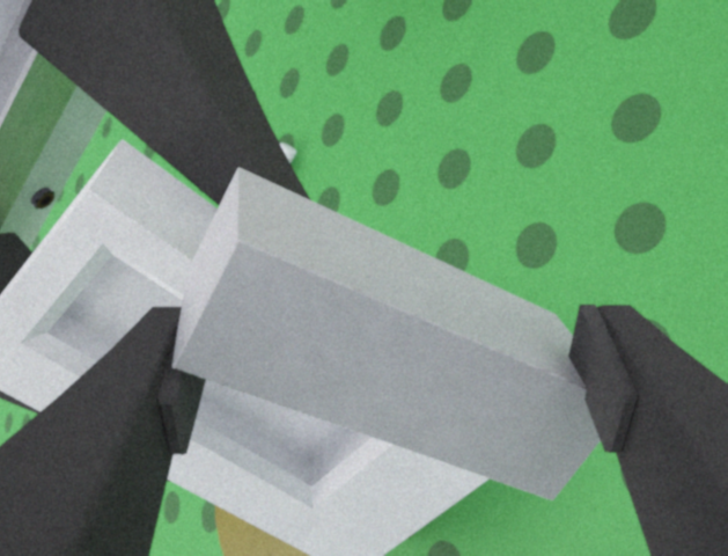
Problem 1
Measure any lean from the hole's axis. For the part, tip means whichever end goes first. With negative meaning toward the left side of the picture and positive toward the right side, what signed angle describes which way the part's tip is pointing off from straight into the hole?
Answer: -6°

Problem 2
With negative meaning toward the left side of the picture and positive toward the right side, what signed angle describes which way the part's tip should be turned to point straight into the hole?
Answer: +6°

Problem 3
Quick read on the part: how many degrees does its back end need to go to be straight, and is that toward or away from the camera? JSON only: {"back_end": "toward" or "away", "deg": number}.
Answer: {"back_end": "away", "deg": 6}

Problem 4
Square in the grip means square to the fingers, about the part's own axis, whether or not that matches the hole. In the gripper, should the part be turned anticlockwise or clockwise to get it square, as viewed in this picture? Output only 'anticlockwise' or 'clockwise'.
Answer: anticlockwise

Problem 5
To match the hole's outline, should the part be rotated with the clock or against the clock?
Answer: with

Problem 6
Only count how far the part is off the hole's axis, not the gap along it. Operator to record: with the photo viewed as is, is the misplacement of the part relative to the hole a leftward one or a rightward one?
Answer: Rightward

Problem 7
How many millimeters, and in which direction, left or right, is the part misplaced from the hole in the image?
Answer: 20.1 mm, right

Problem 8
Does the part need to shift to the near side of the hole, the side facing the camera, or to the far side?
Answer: far
